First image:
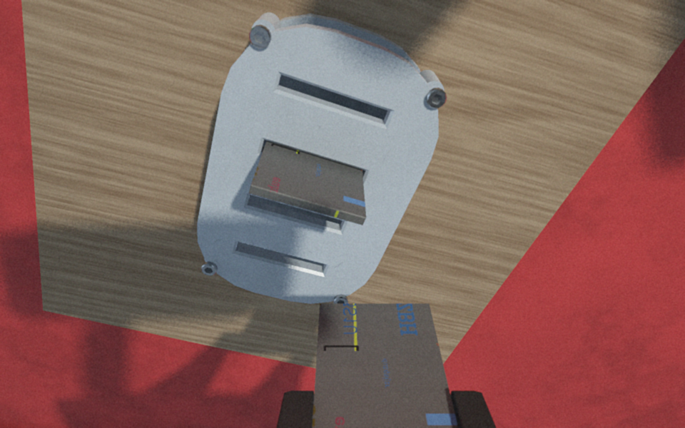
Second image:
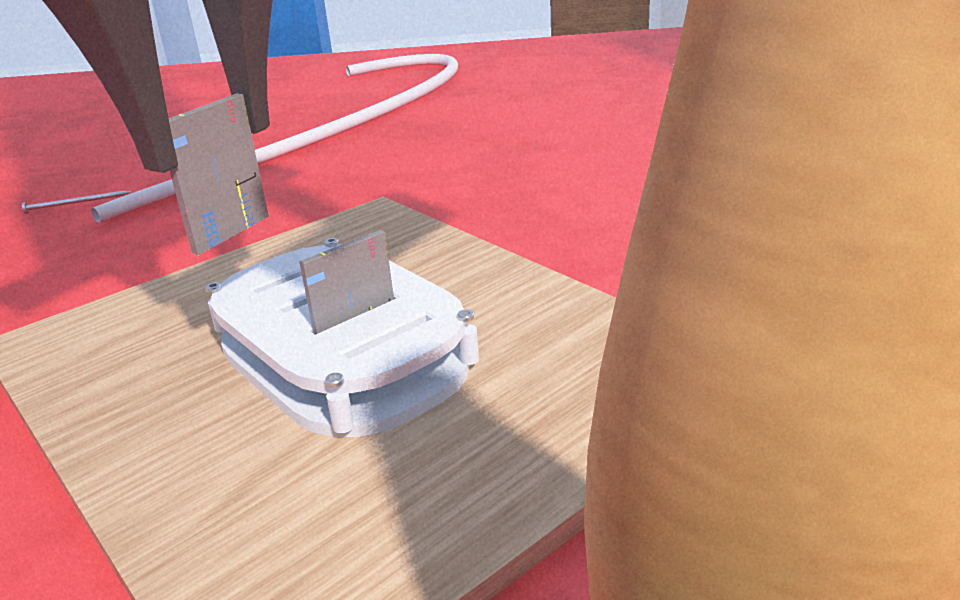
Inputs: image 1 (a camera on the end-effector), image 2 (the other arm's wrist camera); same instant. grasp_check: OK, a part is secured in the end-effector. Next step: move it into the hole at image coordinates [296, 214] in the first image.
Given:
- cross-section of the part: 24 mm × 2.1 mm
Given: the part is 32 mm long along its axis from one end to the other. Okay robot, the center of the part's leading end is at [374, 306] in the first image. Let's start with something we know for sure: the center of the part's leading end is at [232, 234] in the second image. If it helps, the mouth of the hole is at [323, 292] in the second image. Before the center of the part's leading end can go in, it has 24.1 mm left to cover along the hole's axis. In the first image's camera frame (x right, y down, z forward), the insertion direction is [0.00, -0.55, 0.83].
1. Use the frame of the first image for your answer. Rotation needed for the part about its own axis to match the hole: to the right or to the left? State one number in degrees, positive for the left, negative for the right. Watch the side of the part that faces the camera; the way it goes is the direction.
-18.8
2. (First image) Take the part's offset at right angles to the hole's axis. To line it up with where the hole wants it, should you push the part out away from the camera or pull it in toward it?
Pull in
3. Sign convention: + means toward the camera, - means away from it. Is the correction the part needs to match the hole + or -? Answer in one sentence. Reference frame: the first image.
The correction is +.
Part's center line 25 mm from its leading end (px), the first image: [383, 412]
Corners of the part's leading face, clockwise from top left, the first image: [319, 302], [428, 302], [427, 309], [320, 309]
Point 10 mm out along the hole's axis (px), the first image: [292, 237]
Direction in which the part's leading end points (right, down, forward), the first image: [0.00, -0.55, 0.83]
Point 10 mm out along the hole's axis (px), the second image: [317, 259]
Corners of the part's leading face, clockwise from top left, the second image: [192, 254], [263, 216], [269, 217], [198, 255]
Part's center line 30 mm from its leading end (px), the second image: [203, 116]
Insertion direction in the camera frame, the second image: [0.07, 0.87, 0.49]
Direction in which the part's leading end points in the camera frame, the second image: [0.07, 0.87, 0.49]
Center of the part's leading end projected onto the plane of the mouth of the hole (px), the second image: [252, 318]
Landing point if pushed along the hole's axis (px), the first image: [368, 240]
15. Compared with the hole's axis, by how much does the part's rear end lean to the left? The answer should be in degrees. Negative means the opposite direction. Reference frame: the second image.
0.0
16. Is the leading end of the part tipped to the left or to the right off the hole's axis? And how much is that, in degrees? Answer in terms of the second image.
0.0 degrees
